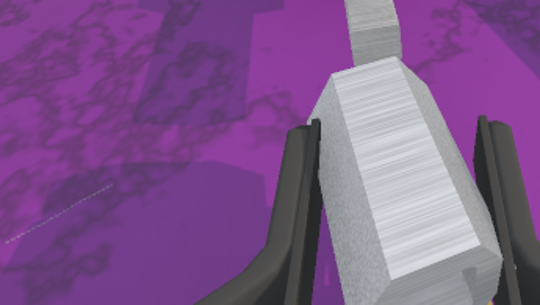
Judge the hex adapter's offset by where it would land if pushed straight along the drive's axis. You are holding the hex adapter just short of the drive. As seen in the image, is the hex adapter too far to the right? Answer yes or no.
No

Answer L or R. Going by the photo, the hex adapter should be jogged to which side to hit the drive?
R

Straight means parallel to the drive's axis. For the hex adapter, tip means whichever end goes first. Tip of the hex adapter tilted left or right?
Left

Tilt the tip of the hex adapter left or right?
Right
